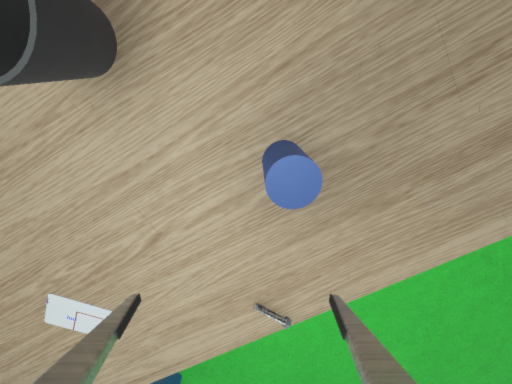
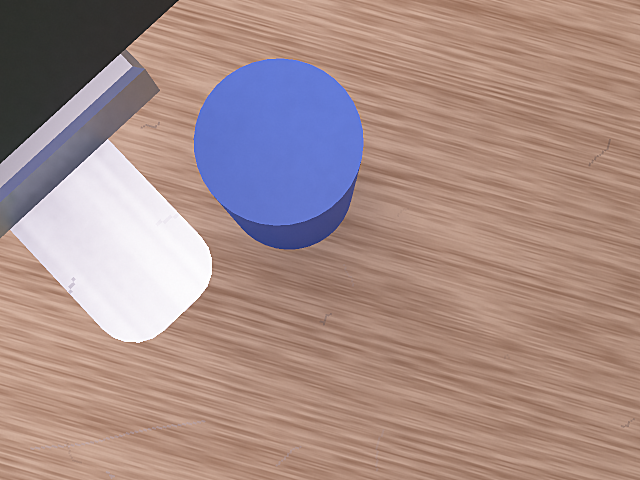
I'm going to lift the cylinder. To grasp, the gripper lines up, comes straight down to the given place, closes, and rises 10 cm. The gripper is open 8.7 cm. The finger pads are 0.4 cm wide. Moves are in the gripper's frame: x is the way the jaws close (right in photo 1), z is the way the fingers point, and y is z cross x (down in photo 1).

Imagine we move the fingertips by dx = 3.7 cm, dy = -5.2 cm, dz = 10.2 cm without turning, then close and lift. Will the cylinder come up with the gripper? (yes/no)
no

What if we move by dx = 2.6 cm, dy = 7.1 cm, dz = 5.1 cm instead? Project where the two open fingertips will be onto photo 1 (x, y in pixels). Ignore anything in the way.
(219, 315) and (330, 315)

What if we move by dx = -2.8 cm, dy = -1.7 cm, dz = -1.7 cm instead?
(34, 297) and (273, 298)

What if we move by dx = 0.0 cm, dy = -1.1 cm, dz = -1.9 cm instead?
(112, 313) and (348, 314)

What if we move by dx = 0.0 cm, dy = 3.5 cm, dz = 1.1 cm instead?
(160, 329) and (315, 329)
